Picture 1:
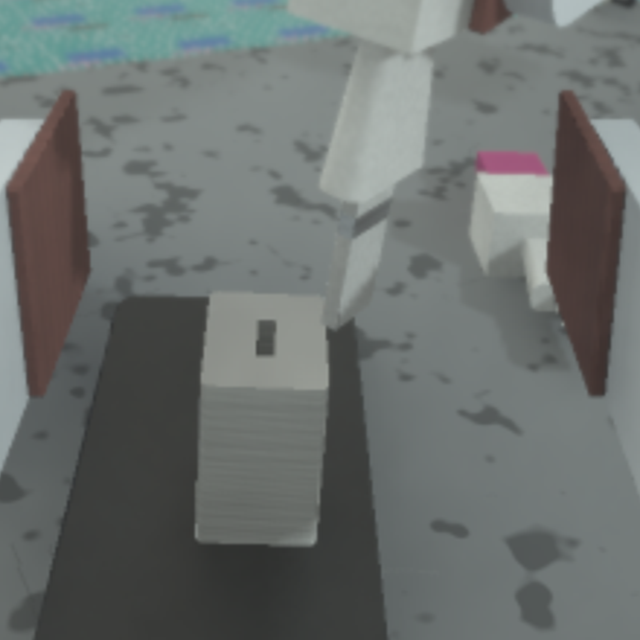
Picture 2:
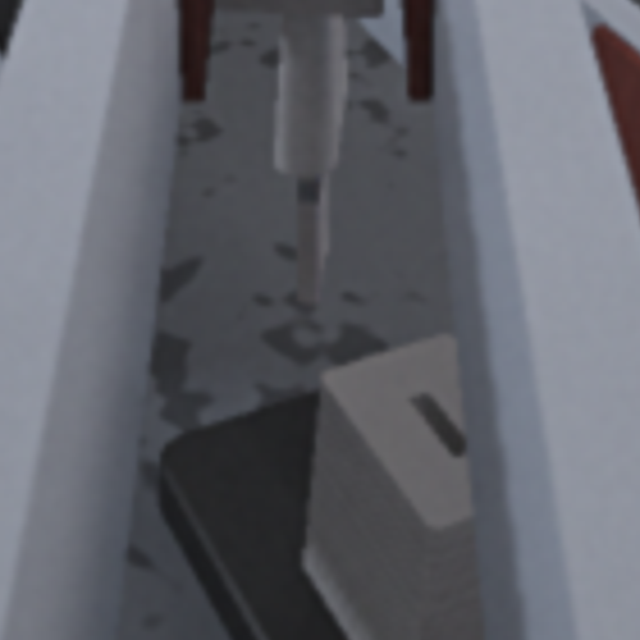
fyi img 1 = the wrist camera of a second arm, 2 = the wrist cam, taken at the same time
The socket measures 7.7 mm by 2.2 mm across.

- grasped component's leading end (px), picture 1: [345, 313]
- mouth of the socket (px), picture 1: [266, 337]
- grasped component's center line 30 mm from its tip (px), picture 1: [397, 46]
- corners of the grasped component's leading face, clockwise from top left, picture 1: [319, 323], [356, 297], [370, 304], [335, 331]
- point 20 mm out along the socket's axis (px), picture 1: [275, 182]
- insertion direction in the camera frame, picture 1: [-0.07, 0.92, 0.38]
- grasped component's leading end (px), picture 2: [312, 275]
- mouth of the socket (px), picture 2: [441, 424]
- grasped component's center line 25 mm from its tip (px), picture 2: [312, 33]
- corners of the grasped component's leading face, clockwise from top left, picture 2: [306, 246], [327, 248], [318, 305], [297, 303]
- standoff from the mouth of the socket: 10 mm
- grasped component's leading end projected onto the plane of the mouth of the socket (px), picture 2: [303, 370]
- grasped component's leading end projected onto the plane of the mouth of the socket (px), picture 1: [338, 395]

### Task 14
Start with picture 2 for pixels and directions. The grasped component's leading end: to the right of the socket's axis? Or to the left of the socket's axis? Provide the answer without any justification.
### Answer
left

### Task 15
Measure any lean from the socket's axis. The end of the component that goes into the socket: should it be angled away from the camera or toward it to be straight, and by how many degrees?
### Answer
Toward the camera, 3°

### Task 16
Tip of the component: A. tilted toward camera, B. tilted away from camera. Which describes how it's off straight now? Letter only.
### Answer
B

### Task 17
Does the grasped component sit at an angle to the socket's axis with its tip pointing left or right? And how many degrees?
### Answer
right, 4 degrees

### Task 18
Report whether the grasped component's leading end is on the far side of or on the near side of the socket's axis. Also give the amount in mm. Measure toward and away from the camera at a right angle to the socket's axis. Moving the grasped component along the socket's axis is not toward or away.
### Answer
far side, 4 mm

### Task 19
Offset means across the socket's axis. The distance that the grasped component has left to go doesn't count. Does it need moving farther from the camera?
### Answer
No.

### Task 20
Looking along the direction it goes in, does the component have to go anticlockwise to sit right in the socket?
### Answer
Yes

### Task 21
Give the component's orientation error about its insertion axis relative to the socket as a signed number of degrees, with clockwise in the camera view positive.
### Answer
34°
